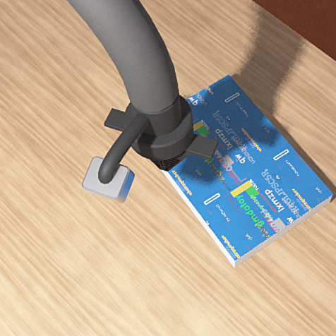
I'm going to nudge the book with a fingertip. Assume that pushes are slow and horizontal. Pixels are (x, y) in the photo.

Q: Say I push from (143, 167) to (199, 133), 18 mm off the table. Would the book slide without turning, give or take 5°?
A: No.
